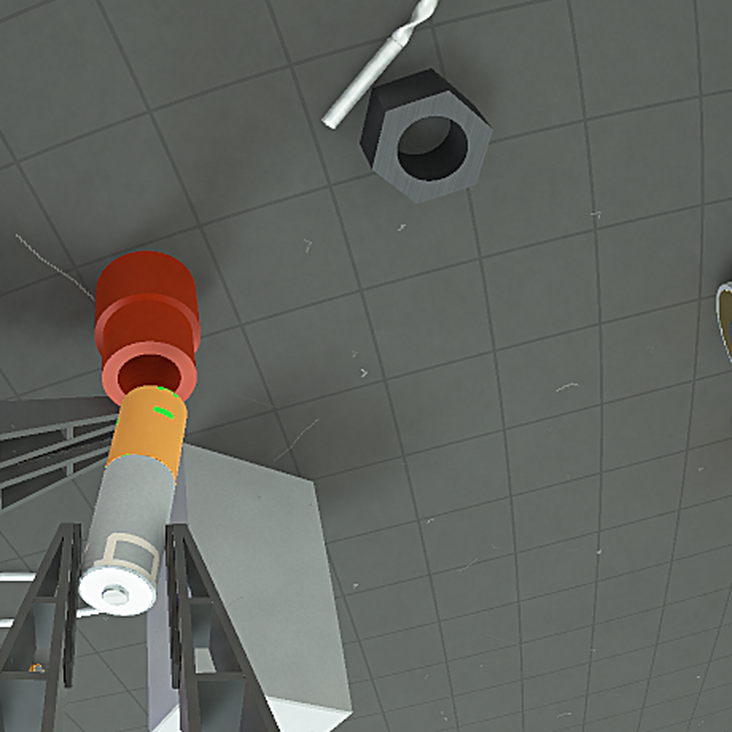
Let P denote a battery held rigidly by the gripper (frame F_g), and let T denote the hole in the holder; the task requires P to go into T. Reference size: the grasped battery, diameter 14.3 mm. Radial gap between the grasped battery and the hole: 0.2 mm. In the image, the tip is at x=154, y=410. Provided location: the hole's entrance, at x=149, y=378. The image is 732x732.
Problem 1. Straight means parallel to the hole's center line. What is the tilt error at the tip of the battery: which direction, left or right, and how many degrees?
Right, 9°
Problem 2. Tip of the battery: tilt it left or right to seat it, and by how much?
Left by 9°
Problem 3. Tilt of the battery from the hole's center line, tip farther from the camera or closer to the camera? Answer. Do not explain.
Farther
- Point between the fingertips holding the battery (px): x=123, y=535
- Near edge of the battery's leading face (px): x=153, y=384
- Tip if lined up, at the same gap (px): x=151, y=428
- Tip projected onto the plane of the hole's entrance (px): x=152, y=360
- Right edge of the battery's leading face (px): x=187, y=412
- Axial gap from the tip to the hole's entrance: 17 mm
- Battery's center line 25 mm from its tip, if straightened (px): x=157, y=497
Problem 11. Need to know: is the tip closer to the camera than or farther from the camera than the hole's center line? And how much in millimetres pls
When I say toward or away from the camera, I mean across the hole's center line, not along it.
5 mm closer
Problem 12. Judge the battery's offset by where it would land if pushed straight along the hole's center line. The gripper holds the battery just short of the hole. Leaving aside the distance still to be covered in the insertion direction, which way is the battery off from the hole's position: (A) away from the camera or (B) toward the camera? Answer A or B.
B
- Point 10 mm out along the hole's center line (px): x=150, y=407
